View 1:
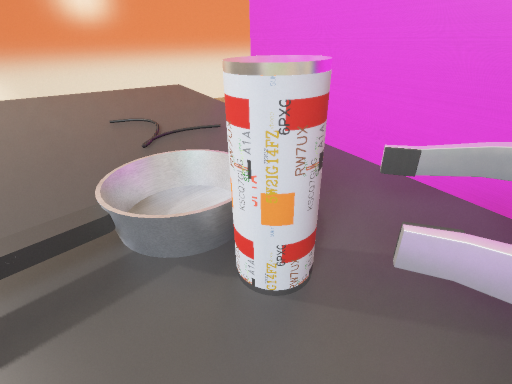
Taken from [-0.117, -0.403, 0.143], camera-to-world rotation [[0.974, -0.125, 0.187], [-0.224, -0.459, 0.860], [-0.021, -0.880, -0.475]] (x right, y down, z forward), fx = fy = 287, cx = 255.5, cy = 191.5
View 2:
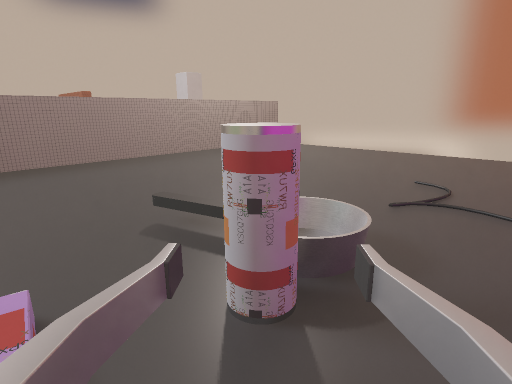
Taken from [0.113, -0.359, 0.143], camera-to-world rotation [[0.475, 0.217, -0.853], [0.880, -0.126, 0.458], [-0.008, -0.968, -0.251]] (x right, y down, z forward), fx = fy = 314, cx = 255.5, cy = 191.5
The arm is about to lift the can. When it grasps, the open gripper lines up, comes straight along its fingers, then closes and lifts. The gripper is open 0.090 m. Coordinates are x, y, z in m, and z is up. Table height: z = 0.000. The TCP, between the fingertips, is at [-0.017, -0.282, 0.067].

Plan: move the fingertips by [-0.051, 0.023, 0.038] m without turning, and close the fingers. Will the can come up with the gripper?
Yes

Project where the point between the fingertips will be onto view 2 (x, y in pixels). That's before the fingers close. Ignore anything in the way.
[258, 170]

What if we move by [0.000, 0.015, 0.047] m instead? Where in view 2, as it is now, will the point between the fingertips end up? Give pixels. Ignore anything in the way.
[294, 167]

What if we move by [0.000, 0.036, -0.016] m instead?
[321, 271]

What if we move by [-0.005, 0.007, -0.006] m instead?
[274, 263]

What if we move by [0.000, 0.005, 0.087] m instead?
[277, 84]

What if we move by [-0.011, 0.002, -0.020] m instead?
[261, 283]

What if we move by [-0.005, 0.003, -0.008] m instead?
[267, 268]

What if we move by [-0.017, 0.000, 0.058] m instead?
[251, 144]

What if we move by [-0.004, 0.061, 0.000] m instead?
[348, 235]
